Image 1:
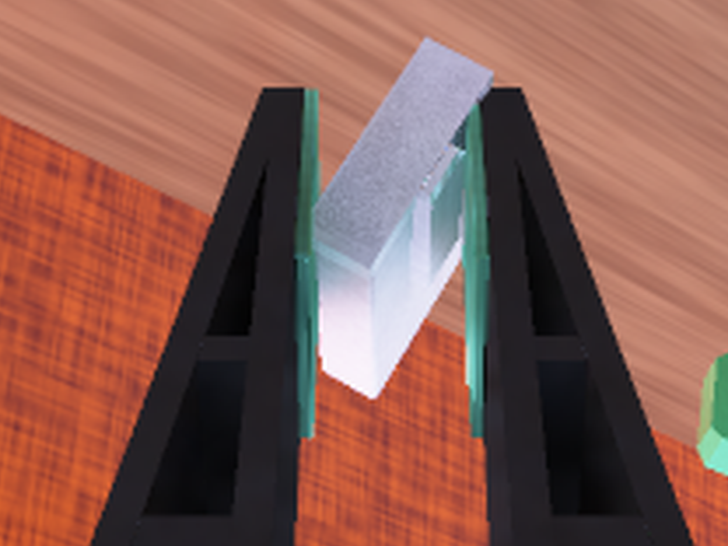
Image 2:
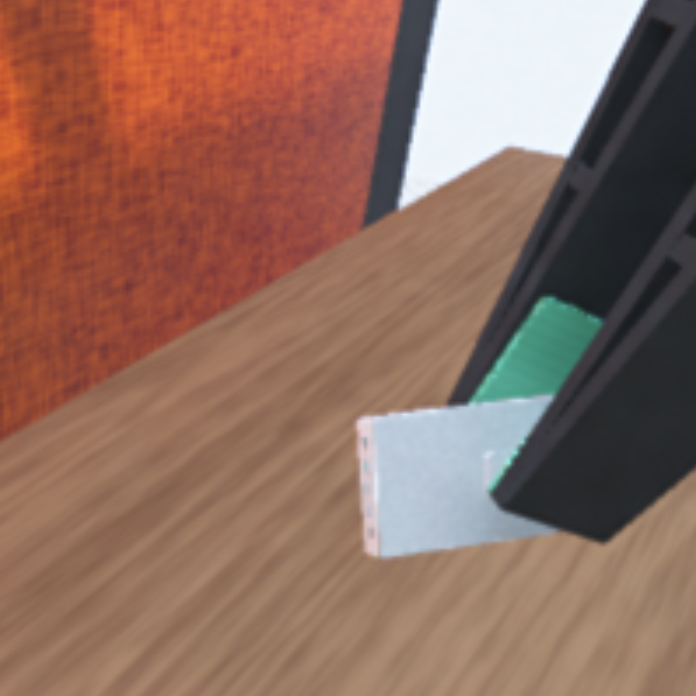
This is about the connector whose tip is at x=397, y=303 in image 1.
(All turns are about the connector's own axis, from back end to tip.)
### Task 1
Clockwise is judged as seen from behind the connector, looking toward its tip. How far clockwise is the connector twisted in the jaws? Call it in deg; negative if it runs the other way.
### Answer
31
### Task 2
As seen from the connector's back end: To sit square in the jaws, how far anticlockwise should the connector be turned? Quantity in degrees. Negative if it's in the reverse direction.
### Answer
31
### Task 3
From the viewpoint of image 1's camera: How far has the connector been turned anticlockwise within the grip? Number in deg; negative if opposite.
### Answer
-31
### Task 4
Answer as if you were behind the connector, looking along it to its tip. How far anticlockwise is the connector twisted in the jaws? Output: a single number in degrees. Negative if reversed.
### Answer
-31
